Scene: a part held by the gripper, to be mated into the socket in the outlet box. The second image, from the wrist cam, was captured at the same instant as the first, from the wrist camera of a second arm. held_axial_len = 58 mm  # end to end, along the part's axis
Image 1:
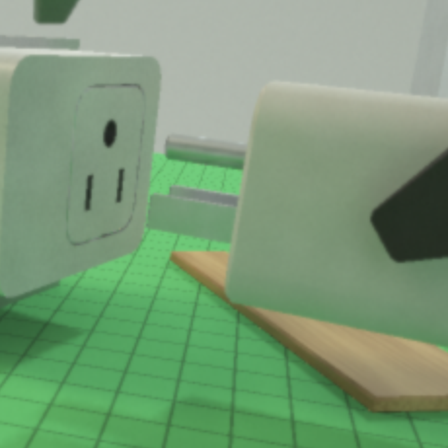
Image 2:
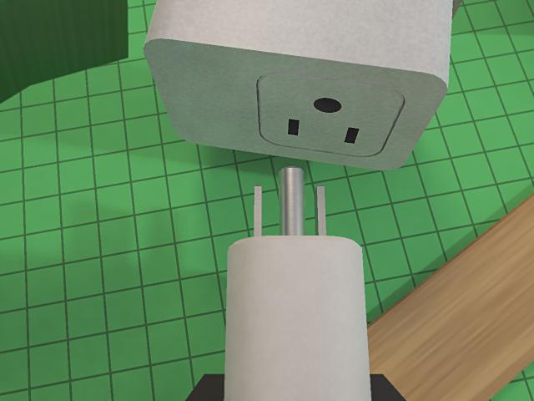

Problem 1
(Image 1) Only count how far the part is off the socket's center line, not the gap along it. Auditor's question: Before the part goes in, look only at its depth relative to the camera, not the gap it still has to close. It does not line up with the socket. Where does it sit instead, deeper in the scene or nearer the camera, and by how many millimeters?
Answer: Nearer the camera, 5.0 mm
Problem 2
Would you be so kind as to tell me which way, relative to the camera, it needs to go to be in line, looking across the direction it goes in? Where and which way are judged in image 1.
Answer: Away from the camera
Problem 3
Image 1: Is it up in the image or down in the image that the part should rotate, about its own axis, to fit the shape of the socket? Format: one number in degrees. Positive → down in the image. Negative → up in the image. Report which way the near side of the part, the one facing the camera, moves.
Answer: 1
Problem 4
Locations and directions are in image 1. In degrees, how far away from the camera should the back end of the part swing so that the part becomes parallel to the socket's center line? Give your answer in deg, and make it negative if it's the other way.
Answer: -10
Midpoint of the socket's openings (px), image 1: (107, 163)
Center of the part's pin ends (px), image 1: (162, 178)
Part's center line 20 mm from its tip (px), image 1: (274, 195)
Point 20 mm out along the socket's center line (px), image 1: (202, 178)
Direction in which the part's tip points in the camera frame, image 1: [-0.89, -0.20, 0.40]
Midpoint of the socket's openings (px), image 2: (324, 120)
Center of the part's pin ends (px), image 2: (289, 181)
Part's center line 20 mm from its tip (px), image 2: (291, 281)
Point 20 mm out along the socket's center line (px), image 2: (311, 210)
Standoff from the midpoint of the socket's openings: 1.45 cm
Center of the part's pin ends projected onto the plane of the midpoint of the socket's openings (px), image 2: (300, 117)
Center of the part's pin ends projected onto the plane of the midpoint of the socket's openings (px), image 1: (94, 166)
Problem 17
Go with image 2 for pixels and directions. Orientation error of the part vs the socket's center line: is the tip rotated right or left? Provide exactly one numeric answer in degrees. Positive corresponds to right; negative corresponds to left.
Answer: -9
